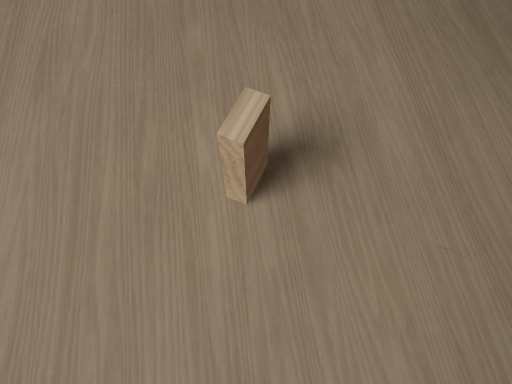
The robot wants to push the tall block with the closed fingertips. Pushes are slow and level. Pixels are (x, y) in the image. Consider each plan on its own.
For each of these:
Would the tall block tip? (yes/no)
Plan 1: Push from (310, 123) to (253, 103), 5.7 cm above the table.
yes
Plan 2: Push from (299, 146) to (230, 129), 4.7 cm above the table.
yes
